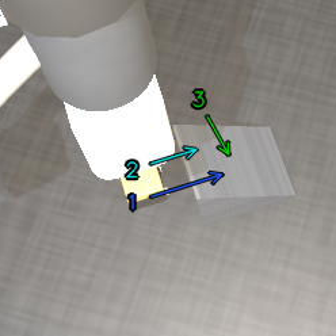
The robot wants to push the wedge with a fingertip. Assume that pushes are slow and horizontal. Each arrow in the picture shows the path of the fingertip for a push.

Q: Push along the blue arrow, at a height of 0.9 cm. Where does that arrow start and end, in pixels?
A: From (150, 196) to (221, 174)

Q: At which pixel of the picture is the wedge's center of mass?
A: (222, 171)

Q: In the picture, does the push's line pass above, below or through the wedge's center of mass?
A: Through it

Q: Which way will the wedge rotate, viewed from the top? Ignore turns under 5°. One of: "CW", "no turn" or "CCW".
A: no turn
